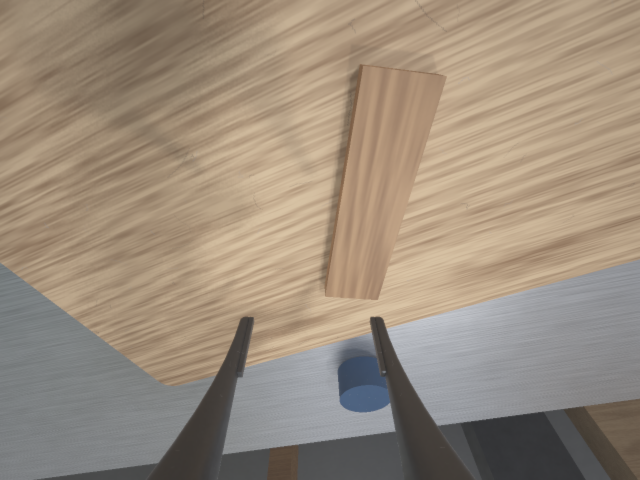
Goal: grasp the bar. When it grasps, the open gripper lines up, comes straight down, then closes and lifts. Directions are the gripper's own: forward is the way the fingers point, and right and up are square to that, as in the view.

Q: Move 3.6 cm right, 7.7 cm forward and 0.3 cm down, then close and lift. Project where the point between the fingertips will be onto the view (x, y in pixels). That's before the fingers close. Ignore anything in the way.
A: (359, 241)

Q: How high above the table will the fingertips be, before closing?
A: 0.6 cm

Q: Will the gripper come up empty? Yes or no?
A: No

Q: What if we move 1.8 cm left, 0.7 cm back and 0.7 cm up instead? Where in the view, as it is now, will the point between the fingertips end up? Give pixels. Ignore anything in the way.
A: (276, 320)

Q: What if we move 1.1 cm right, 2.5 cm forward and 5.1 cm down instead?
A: (327, 339)

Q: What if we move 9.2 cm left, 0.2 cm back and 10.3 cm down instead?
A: (182, 418)

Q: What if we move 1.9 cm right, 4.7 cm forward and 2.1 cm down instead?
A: (339, 286)

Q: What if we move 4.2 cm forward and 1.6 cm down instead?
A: (312, 285)

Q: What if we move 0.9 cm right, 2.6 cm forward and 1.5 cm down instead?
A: (327, 303)

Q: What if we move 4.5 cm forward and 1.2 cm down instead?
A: (312, 278)

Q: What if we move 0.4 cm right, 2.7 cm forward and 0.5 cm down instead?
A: (319, 289)
